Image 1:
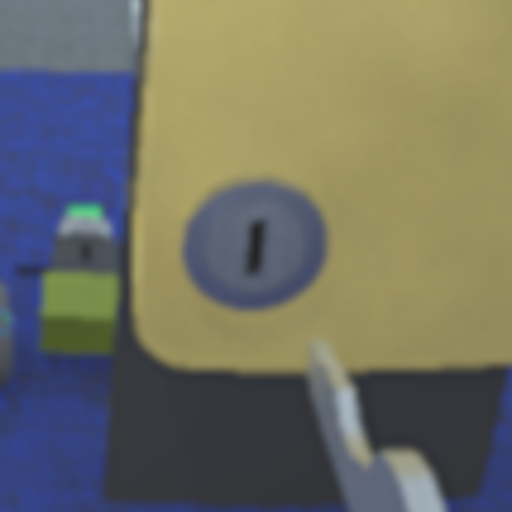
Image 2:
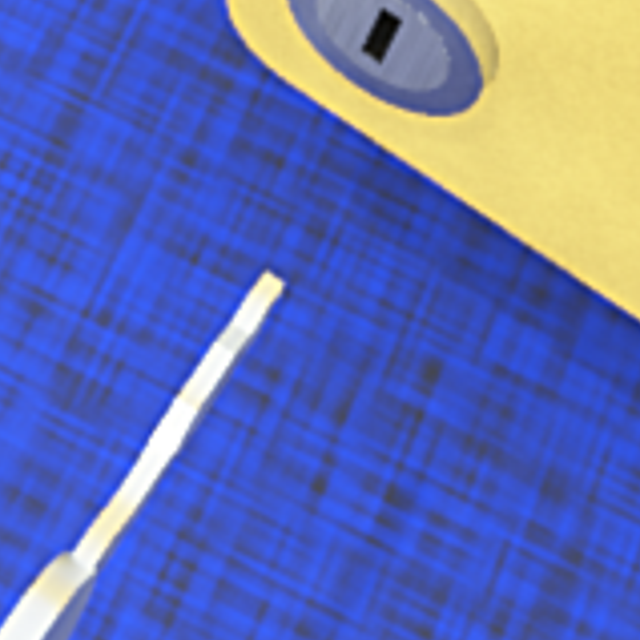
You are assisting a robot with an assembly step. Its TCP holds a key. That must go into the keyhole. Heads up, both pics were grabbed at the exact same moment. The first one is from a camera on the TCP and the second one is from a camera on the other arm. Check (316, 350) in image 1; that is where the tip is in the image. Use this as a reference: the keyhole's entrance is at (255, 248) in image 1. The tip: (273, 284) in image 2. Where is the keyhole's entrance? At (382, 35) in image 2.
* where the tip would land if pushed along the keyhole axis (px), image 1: (288, 259)
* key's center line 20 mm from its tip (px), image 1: (347, 435)
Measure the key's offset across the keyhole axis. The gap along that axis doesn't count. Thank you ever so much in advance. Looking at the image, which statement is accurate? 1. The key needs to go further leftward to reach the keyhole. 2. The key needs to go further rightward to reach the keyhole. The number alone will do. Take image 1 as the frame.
1
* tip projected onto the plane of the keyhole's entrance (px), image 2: (422, 73)
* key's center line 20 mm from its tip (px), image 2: (159, 454)
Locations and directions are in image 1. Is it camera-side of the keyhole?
No.
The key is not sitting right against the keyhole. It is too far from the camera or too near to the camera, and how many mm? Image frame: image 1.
Too far from the camera, by 3.3 mm.
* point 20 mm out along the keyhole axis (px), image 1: (271, 310)
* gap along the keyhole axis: 27.8 mm
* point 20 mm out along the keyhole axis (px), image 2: (274, 183)
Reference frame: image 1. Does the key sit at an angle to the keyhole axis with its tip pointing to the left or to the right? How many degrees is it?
1° left
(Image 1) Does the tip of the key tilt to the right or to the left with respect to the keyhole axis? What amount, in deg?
1° left
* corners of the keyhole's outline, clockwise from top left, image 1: (250, 220), (267, 220), (260, 275), (244, 275)
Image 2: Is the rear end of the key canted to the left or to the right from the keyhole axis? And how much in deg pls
1° right
